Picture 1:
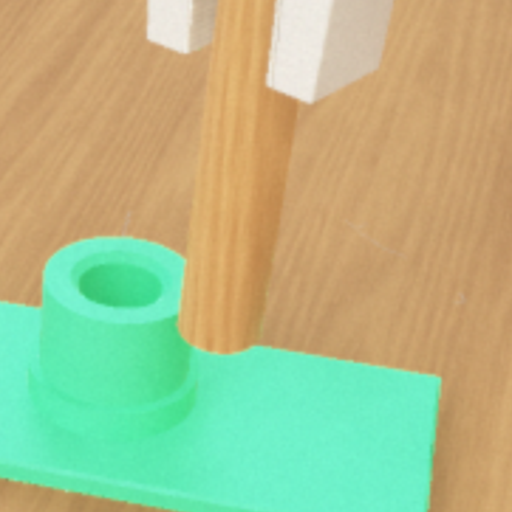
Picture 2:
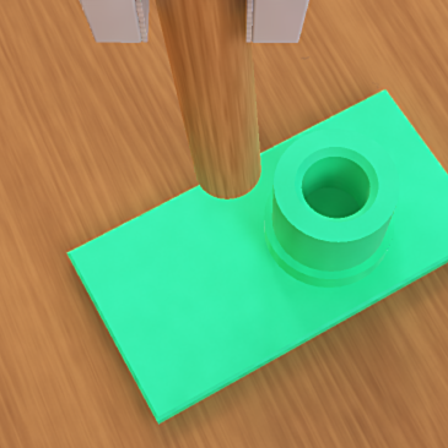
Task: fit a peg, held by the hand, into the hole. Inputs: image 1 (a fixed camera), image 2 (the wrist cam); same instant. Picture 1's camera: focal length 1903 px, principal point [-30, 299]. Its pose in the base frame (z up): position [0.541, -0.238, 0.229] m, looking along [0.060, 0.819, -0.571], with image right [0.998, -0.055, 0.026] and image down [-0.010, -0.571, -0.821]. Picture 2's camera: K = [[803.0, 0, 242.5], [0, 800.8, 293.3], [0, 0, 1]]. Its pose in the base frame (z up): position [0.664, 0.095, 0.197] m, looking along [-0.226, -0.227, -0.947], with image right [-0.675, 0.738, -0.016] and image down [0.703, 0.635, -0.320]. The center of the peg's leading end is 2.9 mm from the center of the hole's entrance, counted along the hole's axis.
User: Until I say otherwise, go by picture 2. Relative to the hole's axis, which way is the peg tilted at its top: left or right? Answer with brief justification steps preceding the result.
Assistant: Leading end at [228, 169]
50 mm back along its center line: [205, 22]
If it were straight, that would be at [218, 31]
The difference has a component of 13.8 px left
At about 5.92 px/mm, that's 13.8 / 5.92 = 2.3 mm
Its top leans asin(2.3 / 50) = 3° that way, so its leading end points right
=> Left

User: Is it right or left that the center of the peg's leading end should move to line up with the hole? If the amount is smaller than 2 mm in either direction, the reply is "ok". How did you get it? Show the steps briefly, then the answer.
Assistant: Leading end at [228, 169], hole at [336, 183]
Gap along the axis ≈ 2.9 mm
Pushed straight in, it lands at [228, 175]
Its miss has a component of 108.1 px left
Scale that way ≈ 4.36 px/mm
Offset = 108.1 / 4.36 = 24.8 mm
=> Right
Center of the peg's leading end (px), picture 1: [219, 327]
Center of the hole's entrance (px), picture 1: [121, 278]
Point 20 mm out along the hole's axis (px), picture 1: [129, 187]
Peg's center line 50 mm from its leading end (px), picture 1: [253, 87]
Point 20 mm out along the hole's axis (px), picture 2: [345, 140]
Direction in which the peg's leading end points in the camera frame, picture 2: [0.06, 0.36, 0.93]
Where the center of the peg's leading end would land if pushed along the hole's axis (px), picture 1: [217, 340]
